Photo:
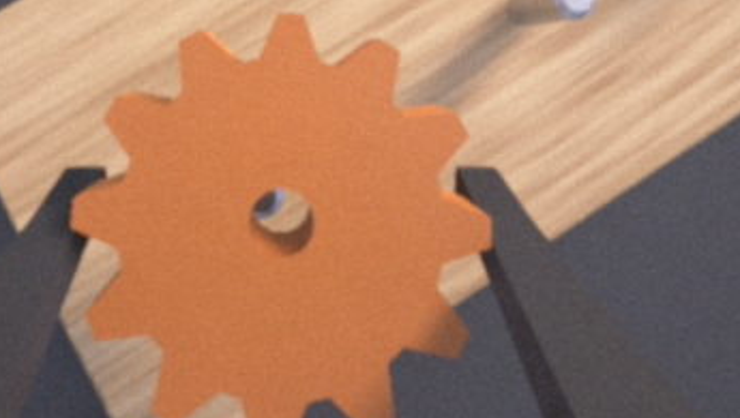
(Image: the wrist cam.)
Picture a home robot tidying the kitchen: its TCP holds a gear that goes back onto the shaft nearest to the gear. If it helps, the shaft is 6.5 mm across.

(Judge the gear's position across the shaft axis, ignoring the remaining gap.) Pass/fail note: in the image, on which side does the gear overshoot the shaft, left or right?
Right
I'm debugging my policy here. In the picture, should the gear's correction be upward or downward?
Downward
